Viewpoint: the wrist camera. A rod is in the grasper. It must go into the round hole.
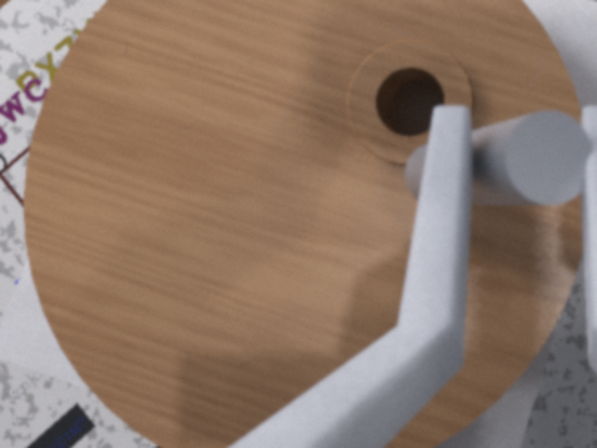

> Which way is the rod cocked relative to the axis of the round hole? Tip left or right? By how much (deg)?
left, 18 degrees
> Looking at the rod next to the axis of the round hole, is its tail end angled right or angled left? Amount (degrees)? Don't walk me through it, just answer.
right, 18 degrees
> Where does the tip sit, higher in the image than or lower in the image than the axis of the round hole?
lower
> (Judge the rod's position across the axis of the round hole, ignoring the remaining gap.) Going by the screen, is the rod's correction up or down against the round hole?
The correction is up on the screen.
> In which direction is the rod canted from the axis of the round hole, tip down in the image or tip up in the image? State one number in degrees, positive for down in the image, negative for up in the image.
1
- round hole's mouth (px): (410, 101)
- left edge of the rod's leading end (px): (404, 173)
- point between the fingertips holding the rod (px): (526, 134)
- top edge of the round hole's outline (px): (410, 67)
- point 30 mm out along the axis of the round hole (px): (386, 83)
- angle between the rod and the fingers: 60 degrees
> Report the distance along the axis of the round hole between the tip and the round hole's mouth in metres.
Can't tell exactly when looking along the axis: roughly 0.0000 to 0.0170 m. A side view would help.
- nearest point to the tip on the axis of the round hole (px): (408, 100)
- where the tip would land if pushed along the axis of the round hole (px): (437, 174)
